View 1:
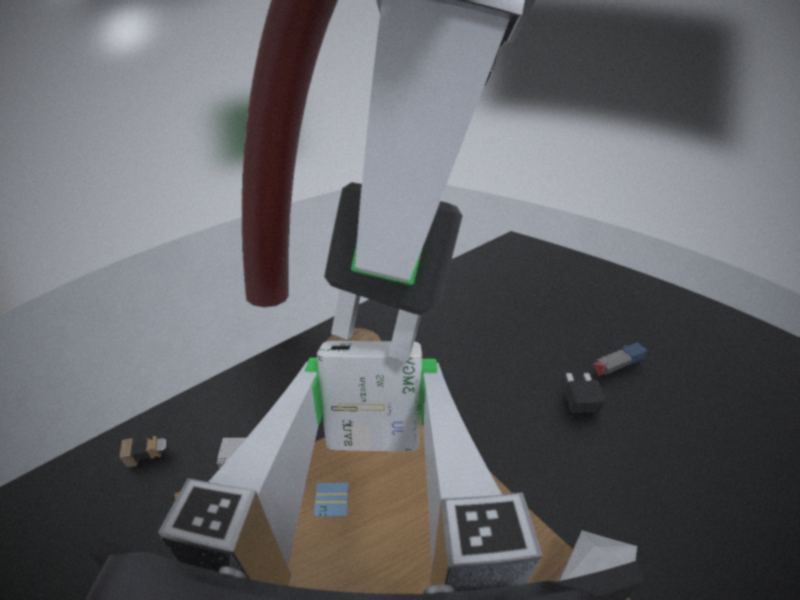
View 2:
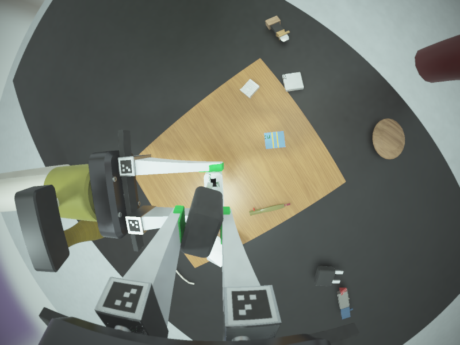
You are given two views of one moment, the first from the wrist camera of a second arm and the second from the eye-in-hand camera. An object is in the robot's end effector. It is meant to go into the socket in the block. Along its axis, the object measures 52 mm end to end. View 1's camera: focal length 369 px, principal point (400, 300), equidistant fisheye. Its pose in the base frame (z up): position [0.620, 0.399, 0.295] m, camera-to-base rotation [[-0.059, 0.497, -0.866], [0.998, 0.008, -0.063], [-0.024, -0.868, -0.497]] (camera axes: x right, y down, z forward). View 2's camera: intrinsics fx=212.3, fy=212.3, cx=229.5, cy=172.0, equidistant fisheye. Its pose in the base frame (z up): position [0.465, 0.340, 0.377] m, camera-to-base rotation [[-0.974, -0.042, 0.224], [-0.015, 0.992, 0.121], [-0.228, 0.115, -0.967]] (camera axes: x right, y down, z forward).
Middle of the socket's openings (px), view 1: (370, 348)
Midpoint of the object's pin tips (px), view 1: (369, 346)
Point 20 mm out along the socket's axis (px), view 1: (369, 293)
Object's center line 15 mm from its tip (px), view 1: (378, 305)
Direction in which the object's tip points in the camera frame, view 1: [-0.23, 0.94, 0.25]
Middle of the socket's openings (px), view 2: (214, 195)
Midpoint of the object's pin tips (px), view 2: (205, 197)
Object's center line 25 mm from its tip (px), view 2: (203, 213)
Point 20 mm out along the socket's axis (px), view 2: (213, 202)
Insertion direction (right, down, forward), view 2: [-0.05, -0.13, 0.99]
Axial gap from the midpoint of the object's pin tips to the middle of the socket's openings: 3.2 mm
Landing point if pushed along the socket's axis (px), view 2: (205, 196)
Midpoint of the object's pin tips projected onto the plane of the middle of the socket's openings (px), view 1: (369, 355)
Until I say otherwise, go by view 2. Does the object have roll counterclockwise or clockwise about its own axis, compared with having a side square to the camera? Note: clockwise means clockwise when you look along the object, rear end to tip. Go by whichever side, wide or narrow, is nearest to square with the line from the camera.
Clockwise
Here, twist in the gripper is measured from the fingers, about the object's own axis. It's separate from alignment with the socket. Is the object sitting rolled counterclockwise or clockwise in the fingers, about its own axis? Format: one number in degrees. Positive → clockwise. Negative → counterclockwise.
17
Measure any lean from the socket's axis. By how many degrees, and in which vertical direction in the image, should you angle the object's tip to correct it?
13° down
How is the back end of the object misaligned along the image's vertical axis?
Tilted down
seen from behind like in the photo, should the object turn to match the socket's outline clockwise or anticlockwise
anticlockwise
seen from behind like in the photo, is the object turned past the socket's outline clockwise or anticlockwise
clockwise
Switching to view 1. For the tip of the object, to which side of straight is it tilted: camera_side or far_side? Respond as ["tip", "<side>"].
["tip", "far_side"]
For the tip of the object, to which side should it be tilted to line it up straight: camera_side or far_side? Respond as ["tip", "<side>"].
["tip", "camera_side"]
